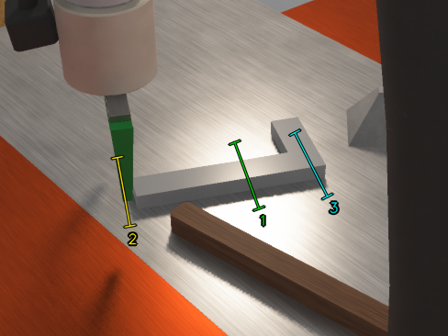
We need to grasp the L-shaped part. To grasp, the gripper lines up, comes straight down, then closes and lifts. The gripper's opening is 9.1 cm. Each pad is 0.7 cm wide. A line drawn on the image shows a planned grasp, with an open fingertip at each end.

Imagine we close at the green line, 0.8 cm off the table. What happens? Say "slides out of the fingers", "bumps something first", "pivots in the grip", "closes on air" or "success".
success
